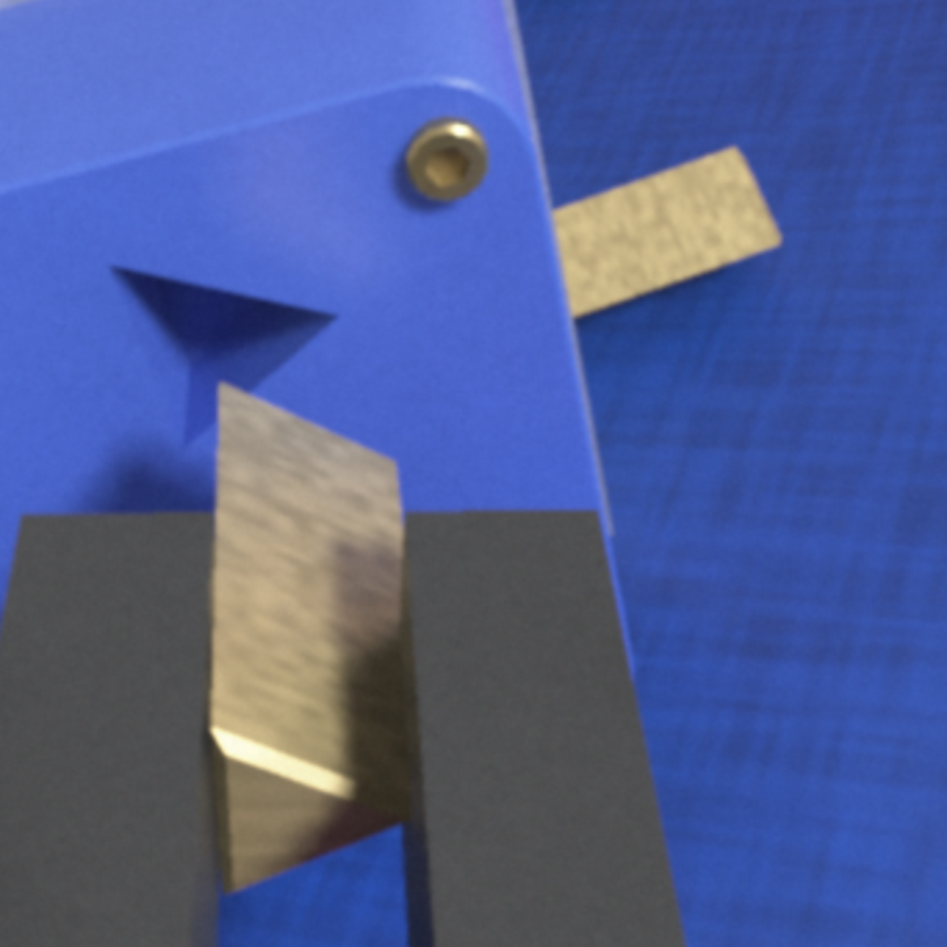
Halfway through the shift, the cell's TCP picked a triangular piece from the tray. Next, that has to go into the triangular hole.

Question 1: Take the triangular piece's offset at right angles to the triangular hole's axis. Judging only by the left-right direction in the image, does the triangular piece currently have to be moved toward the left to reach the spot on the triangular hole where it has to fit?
Yes
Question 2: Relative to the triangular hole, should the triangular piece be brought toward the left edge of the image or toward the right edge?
It should be brought toward the left edge.
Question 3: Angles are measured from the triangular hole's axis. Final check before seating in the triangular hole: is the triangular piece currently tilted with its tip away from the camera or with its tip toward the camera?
It is tilted with its tip 2° away from the camera.
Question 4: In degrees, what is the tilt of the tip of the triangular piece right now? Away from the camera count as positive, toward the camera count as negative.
+2°
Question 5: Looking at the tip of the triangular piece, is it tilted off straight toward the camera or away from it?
Away
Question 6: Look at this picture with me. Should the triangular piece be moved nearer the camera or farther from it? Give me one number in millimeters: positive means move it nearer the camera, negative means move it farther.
+1.8 mm
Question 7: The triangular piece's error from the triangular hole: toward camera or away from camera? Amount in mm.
Away from camera, 1.8 mm.
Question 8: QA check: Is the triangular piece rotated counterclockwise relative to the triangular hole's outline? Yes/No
No
